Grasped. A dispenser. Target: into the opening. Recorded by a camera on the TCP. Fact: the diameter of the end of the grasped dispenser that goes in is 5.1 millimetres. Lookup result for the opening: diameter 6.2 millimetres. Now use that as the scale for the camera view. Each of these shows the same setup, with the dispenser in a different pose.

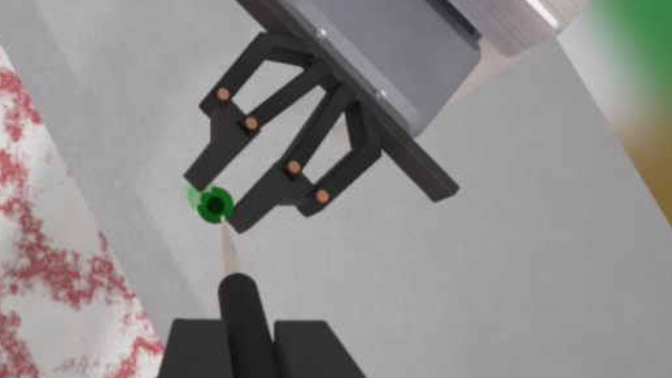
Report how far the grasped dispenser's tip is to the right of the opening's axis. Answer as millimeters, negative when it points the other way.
-1.1
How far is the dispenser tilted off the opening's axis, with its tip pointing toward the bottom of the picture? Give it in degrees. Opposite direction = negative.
-12
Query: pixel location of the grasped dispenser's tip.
(222, 217)
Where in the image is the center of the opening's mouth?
(215, 205)

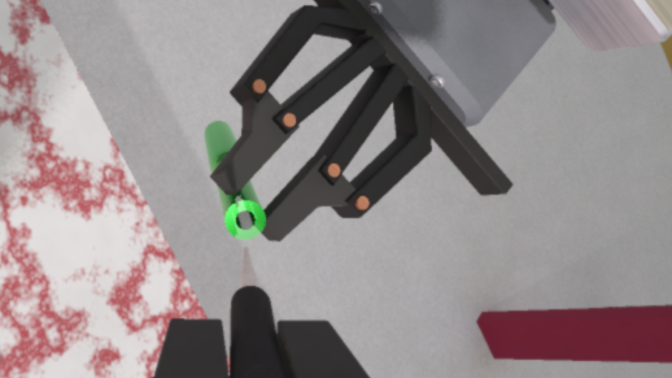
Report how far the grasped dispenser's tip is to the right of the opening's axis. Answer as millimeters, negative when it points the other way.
-2.2
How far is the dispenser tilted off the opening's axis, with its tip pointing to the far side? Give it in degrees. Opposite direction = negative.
8
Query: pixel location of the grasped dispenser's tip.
(246, 248)
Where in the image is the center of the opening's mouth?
(245, 220)

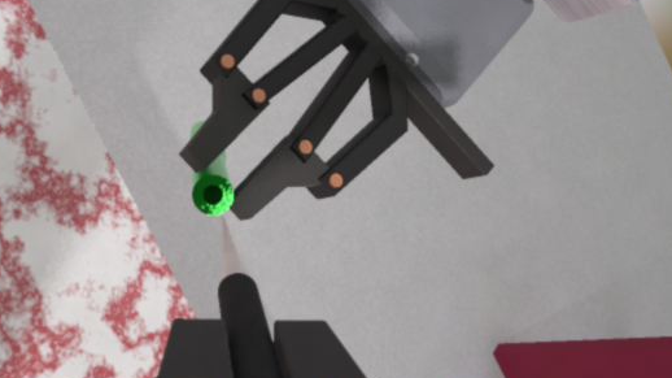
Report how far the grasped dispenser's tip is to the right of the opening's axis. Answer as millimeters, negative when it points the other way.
2.1
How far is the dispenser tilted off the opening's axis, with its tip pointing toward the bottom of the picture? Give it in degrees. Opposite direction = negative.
-3
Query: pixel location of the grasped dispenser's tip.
(222, 217)
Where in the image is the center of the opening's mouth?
(212, 194)

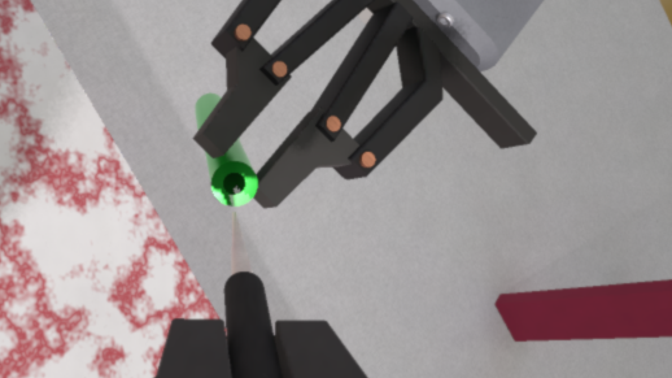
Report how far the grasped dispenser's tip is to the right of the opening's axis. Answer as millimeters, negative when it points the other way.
-2.3
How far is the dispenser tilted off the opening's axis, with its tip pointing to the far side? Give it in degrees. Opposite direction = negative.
0
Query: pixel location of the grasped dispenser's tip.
(234, 213)
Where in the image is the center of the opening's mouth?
(234, 183)
